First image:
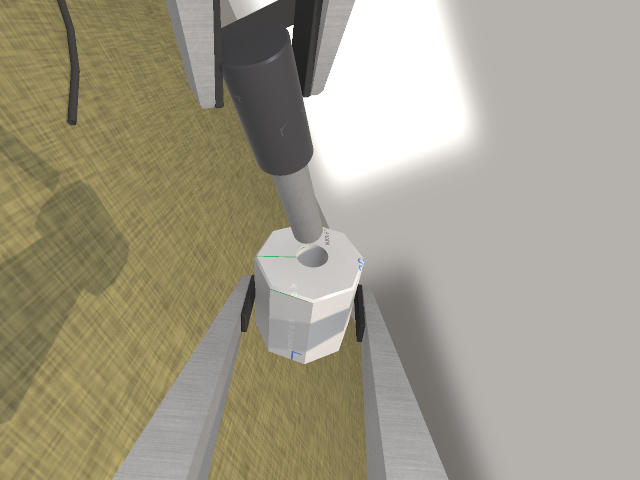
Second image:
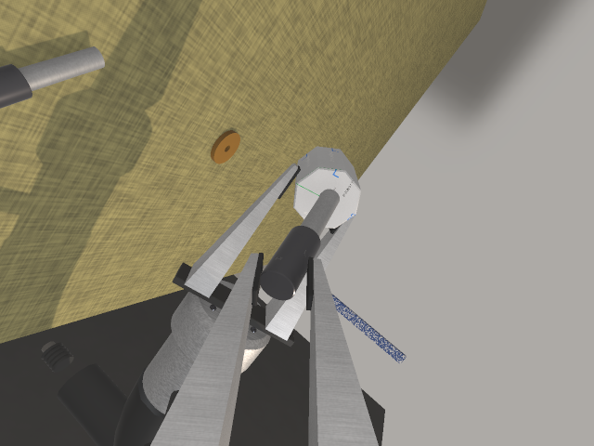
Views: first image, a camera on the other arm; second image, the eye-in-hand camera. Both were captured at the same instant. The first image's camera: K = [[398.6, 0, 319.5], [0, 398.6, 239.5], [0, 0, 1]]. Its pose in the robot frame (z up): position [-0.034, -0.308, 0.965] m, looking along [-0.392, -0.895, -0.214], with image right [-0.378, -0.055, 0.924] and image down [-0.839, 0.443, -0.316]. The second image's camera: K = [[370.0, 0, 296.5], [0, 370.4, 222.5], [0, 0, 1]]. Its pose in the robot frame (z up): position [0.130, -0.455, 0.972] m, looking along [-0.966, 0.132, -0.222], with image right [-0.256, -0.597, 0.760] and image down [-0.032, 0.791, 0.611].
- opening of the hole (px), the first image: (312, 255)
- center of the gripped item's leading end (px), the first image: (307, 230)
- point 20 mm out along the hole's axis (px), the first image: (317, 217)
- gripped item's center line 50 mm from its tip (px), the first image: (280, 139)
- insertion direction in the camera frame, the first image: [-0.10, 0.73, 0.68]
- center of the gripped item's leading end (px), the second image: (330, 197)
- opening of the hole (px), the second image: (328, 199)
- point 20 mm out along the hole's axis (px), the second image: (330, 213)
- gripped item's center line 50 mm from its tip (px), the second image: (300, 246)
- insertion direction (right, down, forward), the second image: [0.03, -0.48, 0.88]
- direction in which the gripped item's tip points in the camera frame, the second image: [0.37, -0.54, 0.76]
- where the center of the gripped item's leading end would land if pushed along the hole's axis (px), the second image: (329, 191)
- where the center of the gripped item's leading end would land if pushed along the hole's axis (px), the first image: (306, 247)
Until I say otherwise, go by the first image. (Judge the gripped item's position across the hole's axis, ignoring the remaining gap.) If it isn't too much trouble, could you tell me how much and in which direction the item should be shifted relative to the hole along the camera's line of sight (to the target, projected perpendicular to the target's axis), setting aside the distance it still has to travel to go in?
4 mm toward the camera
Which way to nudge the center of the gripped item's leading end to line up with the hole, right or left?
right
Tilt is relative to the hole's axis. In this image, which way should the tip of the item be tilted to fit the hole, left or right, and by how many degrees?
Left, 12 degrees
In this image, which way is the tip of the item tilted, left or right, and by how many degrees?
Right, 12 degrees
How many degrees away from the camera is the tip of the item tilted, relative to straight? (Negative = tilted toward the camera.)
17°
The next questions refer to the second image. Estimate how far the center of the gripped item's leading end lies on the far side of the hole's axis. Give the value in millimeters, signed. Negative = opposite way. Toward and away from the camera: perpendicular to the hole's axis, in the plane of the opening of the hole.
-5
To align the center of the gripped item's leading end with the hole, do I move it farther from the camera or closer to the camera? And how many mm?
farther, 5 mm
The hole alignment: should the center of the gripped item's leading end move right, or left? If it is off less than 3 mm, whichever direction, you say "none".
none
